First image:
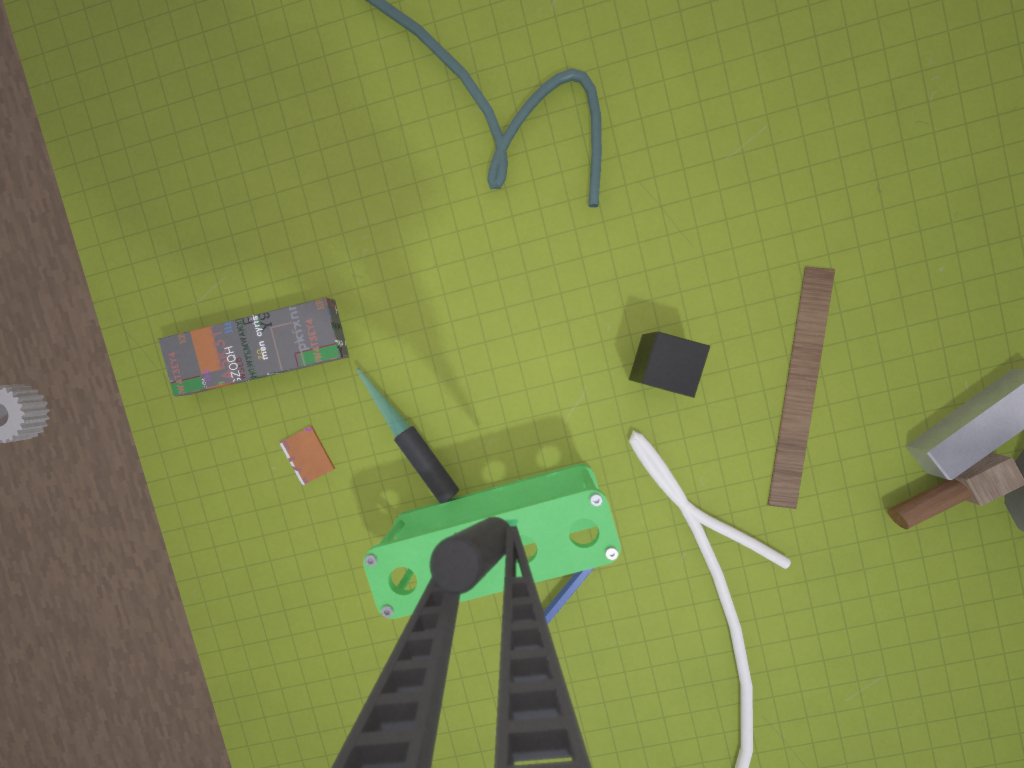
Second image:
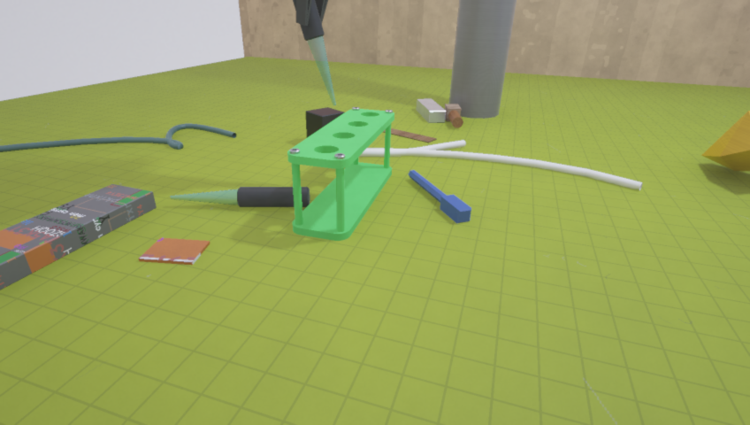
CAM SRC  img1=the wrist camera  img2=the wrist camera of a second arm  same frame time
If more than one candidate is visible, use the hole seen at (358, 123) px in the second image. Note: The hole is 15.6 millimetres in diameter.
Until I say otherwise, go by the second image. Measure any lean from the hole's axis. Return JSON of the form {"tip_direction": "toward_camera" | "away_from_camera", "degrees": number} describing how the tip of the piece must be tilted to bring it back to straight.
{"tip_direction": "away_from_camera", "degrees": 3}
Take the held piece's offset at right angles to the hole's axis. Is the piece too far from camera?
Yes
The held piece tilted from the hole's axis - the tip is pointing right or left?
right
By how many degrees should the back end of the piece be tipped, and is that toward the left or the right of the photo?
16°, toward the right.
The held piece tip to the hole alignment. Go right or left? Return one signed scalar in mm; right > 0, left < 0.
17.7
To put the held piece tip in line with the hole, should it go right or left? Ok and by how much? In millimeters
right, 17.7 mm
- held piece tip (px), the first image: x=515, y=521
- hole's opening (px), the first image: x=522, y=549
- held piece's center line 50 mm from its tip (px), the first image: x=493, y=537
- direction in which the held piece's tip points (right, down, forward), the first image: [0.17, 0.19, 0.97]
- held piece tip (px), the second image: x=334, y=105
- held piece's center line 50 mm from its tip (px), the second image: x=314, y=36
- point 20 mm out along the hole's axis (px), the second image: x=358, y=96
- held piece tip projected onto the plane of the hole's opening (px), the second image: x=334, y=120
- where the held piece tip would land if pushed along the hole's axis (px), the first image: x=516, y=512
